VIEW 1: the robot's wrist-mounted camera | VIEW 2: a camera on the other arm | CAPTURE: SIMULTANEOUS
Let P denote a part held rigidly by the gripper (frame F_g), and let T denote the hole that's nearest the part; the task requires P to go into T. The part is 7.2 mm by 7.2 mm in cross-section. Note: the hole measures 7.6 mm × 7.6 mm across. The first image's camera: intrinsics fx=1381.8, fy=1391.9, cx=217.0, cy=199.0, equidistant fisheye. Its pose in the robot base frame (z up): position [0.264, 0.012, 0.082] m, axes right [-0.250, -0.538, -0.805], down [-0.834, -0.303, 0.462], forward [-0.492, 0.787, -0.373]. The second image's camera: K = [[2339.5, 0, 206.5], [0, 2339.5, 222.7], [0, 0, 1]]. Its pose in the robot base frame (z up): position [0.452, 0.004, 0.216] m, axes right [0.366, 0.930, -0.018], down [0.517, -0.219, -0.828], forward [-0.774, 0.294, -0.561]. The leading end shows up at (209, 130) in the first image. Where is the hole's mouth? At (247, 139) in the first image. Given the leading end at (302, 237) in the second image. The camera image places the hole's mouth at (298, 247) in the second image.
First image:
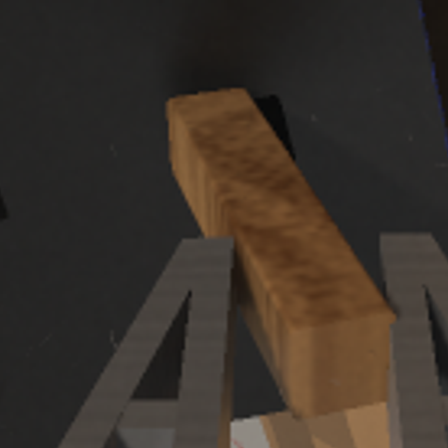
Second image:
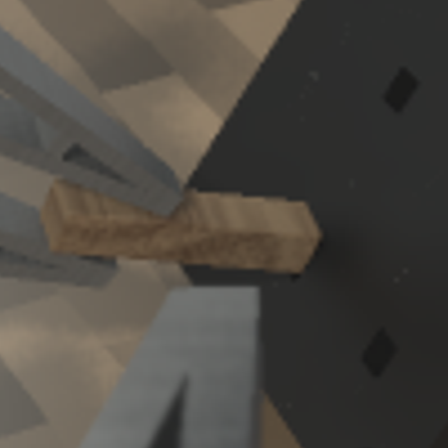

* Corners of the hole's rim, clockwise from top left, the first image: (196, 112), (278, 93), (297, 165), (217, 183)
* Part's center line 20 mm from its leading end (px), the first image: (271, 239)
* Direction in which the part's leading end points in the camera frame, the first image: [-0.24, -0.46, 0.86]
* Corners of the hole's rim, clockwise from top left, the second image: (302, 211), (323, 239), (295, 283), (273, 254)
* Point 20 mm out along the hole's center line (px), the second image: (186, 205)
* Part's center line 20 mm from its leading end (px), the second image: (172, 225)
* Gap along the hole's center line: 2.8 mm
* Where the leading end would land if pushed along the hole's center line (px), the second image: (318, 243)
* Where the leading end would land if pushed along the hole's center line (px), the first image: (209, 115)
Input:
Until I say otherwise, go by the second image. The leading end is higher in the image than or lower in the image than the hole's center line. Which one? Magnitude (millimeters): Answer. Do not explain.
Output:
1.4 mm higher
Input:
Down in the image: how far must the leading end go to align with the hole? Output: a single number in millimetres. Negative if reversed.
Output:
1.4
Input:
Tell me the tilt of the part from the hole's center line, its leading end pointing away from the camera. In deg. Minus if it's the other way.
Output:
-6.3
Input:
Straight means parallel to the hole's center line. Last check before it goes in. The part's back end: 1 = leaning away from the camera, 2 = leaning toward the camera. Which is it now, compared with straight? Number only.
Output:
1
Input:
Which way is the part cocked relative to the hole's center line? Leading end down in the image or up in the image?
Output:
Up
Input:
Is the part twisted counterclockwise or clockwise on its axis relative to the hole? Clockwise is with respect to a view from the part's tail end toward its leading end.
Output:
Clockwise
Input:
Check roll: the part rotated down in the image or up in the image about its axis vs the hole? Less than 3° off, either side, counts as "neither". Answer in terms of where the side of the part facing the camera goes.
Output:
Down
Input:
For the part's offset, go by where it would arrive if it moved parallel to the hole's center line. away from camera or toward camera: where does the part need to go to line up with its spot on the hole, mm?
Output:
away from camera, 4.0 mm
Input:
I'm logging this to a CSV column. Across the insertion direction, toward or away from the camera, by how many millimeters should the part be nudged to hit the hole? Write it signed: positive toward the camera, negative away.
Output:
-4.0
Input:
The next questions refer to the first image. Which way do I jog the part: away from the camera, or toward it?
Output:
away
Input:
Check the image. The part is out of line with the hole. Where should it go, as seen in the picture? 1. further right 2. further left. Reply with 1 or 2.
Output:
1
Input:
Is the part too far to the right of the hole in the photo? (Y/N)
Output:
N
